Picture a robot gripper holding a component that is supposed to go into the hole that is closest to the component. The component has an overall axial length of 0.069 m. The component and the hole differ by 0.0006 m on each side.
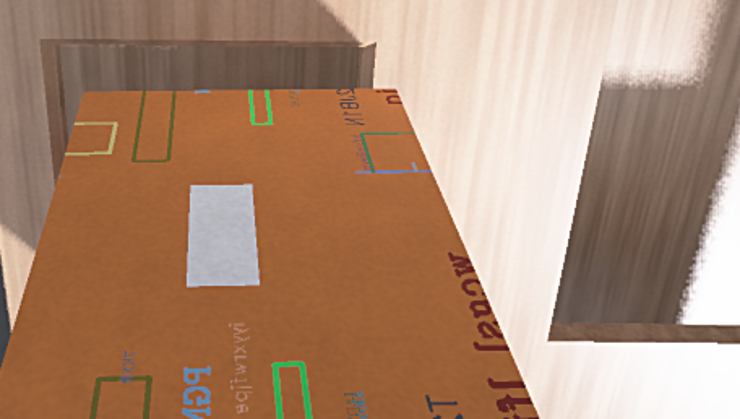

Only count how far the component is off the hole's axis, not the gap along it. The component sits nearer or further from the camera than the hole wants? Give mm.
Further, 3 mm.

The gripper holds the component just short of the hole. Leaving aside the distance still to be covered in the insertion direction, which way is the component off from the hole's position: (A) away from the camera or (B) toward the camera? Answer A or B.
A

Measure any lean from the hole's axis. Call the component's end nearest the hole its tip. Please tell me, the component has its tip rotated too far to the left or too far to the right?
Too far to the left.

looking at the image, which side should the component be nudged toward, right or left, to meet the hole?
left
